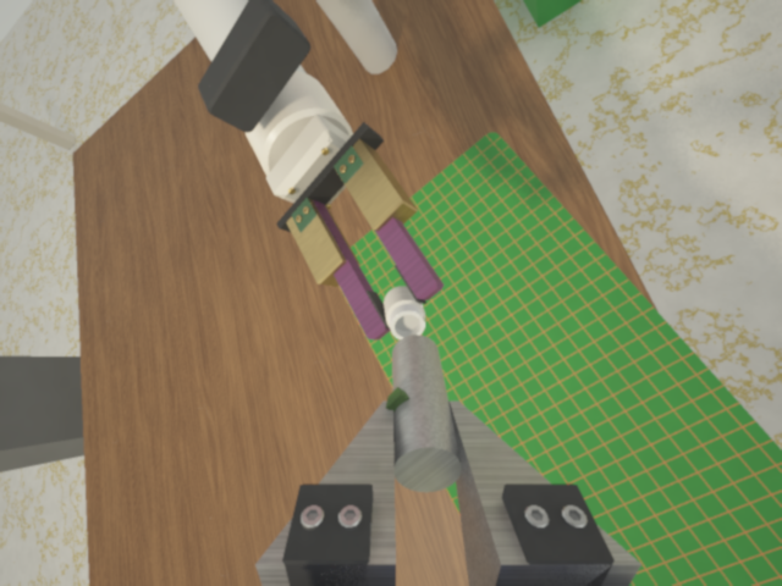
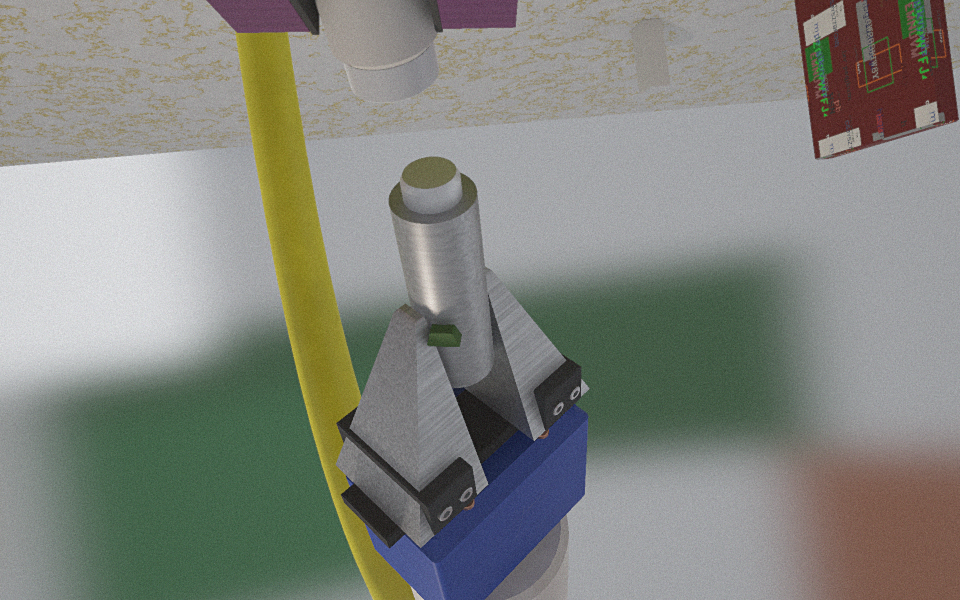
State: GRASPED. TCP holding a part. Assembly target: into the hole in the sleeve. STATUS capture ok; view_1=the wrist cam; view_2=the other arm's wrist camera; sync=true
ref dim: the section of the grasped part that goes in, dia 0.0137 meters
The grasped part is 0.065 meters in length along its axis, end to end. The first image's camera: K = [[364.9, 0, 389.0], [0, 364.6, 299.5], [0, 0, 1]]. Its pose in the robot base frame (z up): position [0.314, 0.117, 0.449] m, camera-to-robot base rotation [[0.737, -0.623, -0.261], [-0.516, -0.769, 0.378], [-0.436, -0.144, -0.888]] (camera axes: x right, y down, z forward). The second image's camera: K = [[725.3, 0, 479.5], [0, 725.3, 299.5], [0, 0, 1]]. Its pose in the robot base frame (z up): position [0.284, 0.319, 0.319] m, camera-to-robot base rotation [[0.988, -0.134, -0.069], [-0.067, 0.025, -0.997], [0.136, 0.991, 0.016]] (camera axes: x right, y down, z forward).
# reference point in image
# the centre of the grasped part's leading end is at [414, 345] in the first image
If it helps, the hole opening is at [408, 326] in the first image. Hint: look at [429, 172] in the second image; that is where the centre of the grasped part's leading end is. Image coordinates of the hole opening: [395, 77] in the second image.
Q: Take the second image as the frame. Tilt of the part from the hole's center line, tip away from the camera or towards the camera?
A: Away

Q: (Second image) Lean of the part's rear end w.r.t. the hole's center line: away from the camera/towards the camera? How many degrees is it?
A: 3 degrees towards

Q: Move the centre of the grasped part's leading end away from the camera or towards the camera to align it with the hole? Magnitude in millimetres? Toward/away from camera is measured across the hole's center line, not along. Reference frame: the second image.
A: 3.2 mm away

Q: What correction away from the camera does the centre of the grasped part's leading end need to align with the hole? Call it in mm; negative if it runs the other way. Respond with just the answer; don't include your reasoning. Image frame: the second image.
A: 3.2

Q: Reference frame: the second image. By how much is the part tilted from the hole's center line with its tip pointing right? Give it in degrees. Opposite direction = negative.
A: 4

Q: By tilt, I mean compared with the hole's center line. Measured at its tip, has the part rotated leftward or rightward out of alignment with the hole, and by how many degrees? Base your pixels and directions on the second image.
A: Rightward, 4°
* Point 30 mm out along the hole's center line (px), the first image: [416, 362]
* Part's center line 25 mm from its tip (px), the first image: [418, 382]
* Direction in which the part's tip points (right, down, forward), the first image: [0.00, -0.47, 0.88]
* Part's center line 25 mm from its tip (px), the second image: [442, 255]
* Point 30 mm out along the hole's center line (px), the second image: [424, 190]
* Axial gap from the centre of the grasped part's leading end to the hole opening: 22.6 mm
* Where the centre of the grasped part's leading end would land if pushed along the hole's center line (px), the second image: [407, 83]
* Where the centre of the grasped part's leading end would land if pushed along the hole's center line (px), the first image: [408, 320]

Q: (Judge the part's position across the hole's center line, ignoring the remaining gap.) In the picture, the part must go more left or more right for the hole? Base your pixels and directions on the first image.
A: More left

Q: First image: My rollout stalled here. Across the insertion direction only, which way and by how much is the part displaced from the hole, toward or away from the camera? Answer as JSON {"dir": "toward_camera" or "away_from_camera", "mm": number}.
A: {"dir": "toward_camera", "mm": 3.7}

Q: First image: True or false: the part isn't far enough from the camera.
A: True
